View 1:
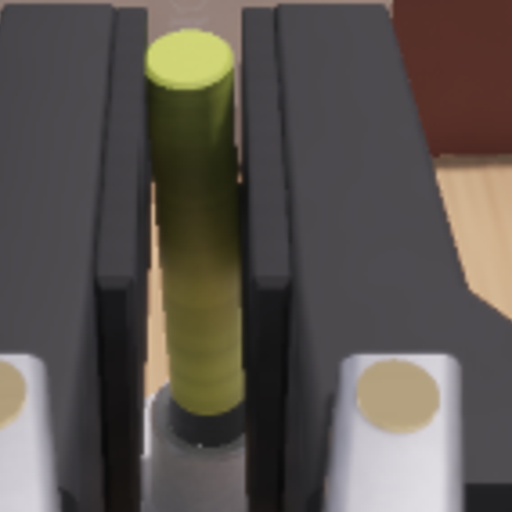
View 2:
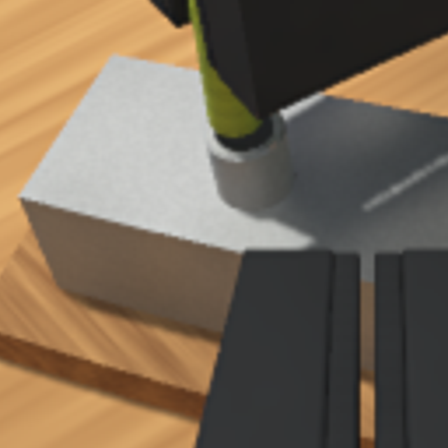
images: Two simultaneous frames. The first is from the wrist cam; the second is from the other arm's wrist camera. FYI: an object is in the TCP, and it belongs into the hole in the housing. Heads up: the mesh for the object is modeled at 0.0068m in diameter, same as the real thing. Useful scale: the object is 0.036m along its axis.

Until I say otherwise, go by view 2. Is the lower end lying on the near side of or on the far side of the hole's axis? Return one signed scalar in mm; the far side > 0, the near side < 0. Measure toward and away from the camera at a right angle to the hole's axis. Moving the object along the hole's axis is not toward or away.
-0.3
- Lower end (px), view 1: (208, 384)
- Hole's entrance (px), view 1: (208, 410)
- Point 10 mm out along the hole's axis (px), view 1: (209, 325)
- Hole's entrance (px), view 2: (244, 128)
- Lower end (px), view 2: (236, 118)
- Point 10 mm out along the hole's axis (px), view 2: (231, 69)
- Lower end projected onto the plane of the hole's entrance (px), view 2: (238, 131)
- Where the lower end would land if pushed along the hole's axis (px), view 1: (208, 403)

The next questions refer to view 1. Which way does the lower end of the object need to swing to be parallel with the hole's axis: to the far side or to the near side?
Near side

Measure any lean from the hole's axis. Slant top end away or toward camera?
away

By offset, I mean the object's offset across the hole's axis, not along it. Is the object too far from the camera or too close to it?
Too far from the camera, by 0.7 mm.

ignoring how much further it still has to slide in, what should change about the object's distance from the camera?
make it closer

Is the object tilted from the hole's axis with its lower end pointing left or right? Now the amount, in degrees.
2.7 degrees right
